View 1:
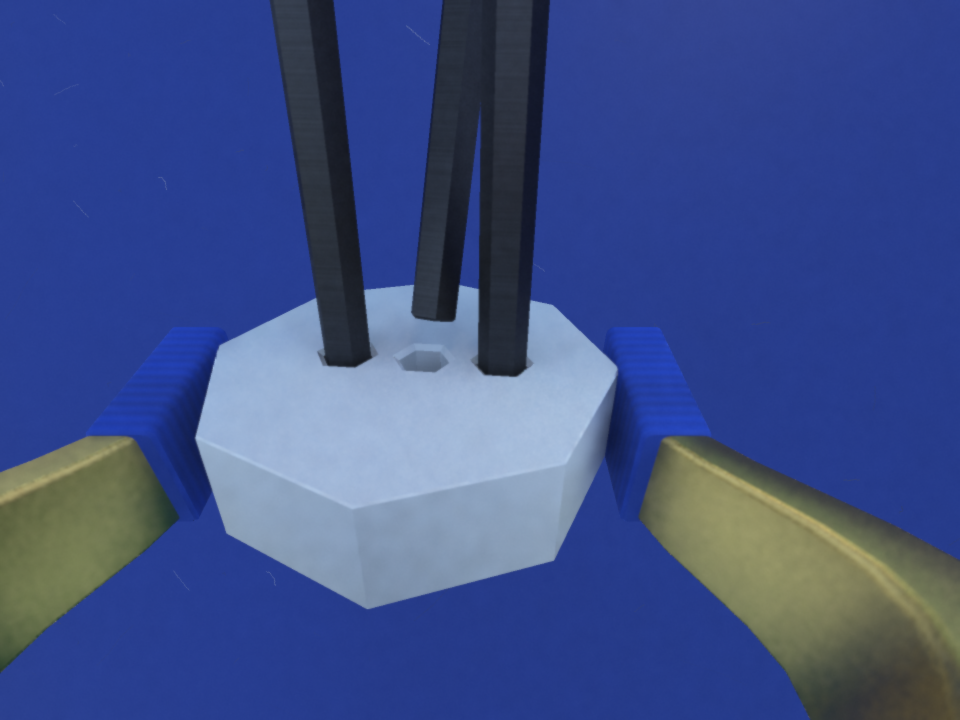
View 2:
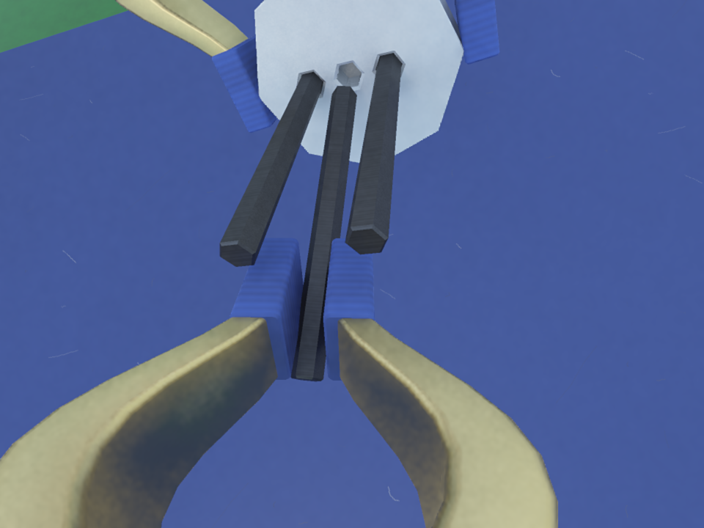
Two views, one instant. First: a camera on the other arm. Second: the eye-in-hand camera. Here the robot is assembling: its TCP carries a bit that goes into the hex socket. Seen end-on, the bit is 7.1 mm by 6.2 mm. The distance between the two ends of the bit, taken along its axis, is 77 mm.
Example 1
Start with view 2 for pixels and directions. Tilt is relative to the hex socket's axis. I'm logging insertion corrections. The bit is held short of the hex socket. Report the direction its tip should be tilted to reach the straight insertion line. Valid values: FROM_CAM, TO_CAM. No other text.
FROM_CAM
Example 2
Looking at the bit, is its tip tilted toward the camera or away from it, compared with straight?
toward
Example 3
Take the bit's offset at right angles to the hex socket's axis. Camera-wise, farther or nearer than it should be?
Farther
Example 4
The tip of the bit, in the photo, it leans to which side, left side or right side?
left
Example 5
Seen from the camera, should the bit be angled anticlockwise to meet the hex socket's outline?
Yes
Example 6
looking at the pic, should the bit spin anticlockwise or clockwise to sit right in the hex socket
anticlockwise
